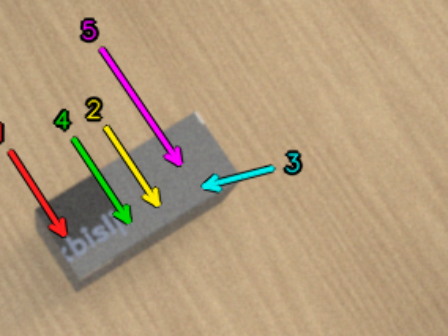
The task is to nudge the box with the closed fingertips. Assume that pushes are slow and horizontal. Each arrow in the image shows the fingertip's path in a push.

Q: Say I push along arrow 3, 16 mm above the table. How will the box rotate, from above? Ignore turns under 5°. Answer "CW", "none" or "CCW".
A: none
